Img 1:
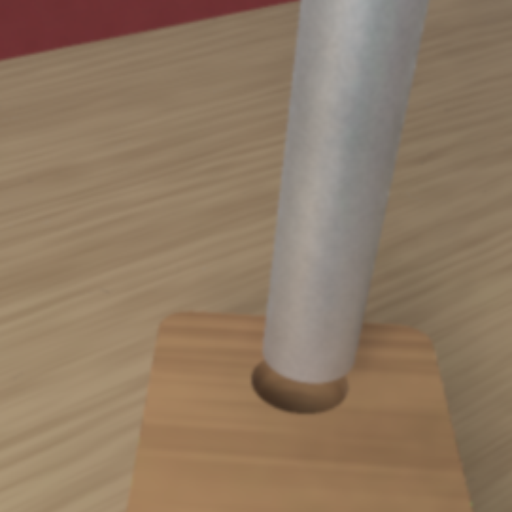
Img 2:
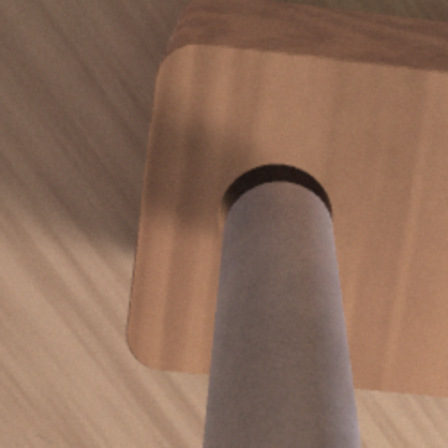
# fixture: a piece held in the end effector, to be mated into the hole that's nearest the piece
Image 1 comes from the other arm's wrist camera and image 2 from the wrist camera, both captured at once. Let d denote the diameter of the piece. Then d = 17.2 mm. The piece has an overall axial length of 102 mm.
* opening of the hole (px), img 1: (299,382)
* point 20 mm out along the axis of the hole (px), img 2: (273,275)
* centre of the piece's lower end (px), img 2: (278,233)
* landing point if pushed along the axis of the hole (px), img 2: (278,213)
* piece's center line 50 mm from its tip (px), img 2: (281,426)
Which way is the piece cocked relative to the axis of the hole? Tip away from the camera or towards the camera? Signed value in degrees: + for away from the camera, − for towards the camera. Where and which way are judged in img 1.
1
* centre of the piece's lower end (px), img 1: (308,353)
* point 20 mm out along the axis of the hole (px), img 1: (312,295)
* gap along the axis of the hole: 7 mm
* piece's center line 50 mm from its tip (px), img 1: (350,88)
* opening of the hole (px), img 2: (275,218)
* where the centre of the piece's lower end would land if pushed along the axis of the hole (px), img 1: (303,383)
